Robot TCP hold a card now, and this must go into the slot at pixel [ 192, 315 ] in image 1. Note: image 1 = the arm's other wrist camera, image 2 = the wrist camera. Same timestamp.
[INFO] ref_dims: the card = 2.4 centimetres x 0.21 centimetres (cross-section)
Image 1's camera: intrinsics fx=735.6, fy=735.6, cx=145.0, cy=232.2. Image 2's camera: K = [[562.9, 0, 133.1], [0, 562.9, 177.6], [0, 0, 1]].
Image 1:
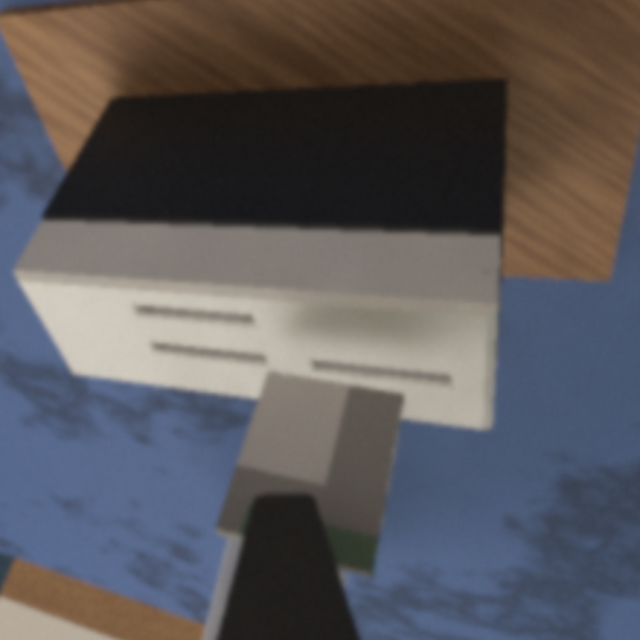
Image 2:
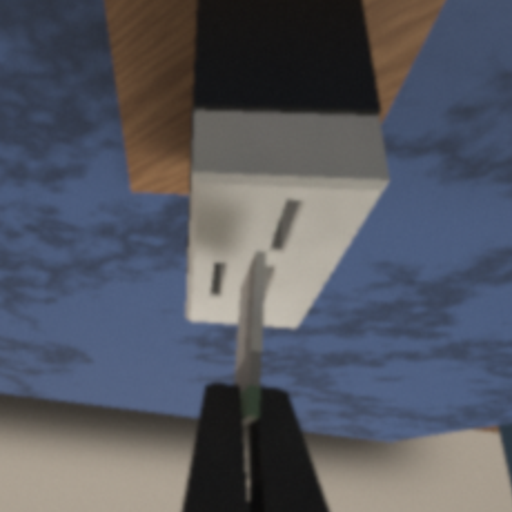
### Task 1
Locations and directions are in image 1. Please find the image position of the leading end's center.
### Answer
[334, 384]
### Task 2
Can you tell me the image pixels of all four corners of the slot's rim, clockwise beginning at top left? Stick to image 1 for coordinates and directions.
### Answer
[134, 306], [252, 316], [254, 326], [138, 315]
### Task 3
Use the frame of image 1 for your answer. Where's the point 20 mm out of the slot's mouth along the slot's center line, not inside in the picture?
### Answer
[161, 402]
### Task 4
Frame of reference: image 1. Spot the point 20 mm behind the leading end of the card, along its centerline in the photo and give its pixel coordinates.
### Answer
[308, 482]
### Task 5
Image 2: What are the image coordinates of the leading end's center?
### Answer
[252, 270]
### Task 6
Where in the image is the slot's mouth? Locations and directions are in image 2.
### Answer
[217, 281]
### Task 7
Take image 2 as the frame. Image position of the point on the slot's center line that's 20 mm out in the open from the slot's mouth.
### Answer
[216, 354]
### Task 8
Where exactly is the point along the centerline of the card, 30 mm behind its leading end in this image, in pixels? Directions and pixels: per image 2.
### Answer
[244, 412]
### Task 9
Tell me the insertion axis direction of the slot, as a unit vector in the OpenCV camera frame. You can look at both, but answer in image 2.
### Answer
[0.09, -0.86, 0.51]
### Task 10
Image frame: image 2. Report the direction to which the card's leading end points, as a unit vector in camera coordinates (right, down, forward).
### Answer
[0.15, -0.87, 0.47]
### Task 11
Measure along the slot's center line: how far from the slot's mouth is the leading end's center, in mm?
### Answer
7.7 mm
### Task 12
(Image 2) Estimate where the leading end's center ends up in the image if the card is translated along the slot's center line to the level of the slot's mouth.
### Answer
[251, 239]
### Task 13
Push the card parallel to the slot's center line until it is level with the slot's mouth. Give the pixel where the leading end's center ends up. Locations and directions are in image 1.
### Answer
[340, 349]
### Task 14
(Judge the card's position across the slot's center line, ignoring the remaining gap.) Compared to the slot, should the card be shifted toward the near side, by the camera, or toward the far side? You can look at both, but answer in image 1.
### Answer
Toward the far side, 3.2 mm.
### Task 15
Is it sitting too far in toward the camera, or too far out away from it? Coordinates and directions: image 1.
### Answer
Too far in toward the camera
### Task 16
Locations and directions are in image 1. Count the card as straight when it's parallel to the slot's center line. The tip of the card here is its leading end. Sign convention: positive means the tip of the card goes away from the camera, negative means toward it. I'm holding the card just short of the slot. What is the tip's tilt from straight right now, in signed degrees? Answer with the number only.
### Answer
3.0
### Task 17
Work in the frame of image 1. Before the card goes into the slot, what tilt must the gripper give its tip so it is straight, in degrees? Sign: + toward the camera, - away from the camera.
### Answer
+3.0°
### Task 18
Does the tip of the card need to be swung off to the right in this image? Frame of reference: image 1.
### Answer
No.
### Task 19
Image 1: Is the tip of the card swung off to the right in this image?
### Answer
Yes.
